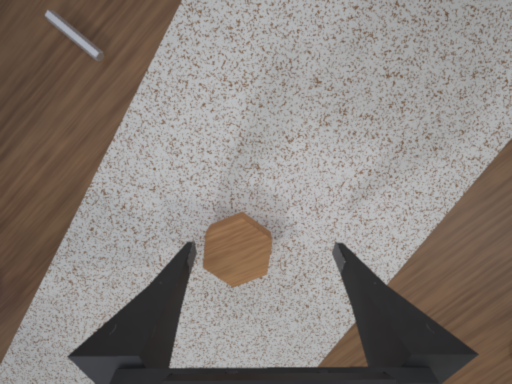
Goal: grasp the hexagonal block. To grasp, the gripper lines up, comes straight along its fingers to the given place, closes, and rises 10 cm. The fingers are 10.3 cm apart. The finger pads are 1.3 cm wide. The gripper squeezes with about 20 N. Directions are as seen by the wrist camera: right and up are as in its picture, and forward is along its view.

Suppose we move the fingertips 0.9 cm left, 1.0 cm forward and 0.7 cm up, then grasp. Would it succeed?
Yes

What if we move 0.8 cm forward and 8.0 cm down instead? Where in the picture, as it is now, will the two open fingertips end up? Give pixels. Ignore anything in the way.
(198, 346) and (329, 345)
